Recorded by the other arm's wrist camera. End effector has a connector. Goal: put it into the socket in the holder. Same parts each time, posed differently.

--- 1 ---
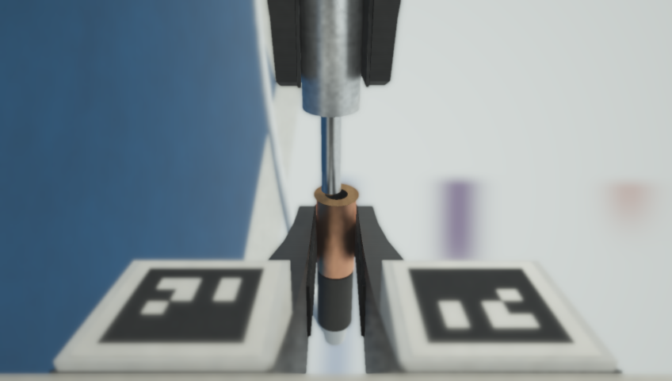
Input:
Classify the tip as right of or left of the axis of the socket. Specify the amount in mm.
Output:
Left, 1.1 mm
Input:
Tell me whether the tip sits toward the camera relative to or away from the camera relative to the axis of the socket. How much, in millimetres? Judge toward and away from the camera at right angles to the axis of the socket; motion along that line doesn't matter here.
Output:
Toward, 1.4 mm
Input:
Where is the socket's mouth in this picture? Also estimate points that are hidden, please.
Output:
x=336, y=194

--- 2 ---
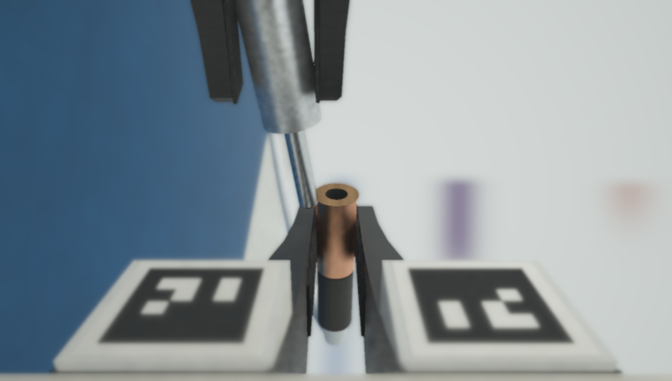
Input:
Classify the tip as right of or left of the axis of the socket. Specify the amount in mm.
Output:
Left, 5.5 mm
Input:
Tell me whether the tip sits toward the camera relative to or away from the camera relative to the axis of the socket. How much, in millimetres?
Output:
Toward, 4.7 mm
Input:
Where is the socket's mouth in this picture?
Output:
x=336, y=194

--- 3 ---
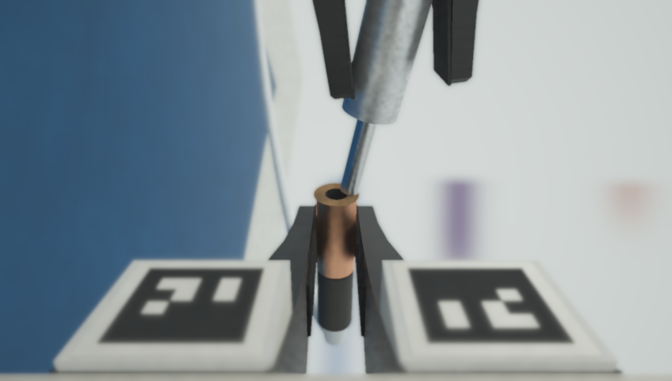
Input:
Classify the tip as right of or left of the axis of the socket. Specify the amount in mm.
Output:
Right, 2.5 mm
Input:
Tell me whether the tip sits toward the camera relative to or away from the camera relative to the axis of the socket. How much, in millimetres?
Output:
Away, 0.1 mm
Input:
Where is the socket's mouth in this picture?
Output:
x=336, y=194

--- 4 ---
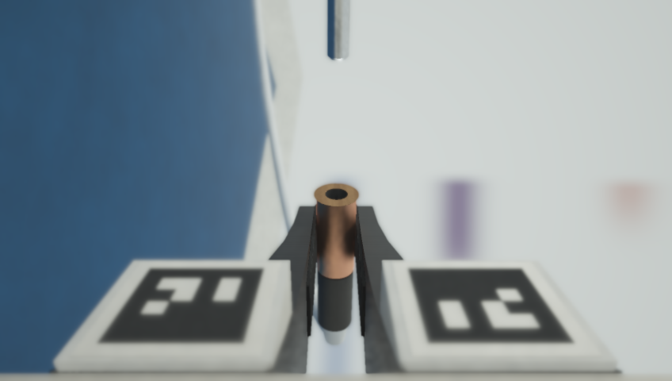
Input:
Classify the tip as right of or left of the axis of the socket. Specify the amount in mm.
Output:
0.0 mm
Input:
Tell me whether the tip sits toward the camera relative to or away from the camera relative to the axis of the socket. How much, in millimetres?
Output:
0.0 mm
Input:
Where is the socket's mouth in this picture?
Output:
x=336, y=194

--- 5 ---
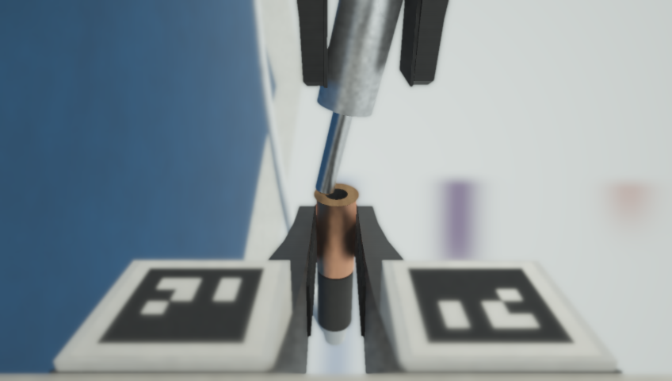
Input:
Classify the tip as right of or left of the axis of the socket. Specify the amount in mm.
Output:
Left, 2.6 mm
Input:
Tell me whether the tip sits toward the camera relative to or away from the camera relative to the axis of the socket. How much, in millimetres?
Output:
Toward, 1.7 mm
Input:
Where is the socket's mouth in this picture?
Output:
x=336, y=194
